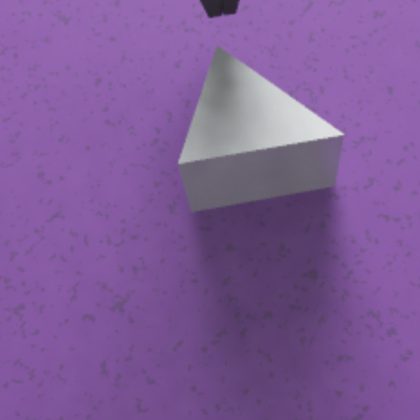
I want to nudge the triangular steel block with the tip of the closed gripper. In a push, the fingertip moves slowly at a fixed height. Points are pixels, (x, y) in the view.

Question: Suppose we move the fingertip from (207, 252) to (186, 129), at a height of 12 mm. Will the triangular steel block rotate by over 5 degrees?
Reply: Yes
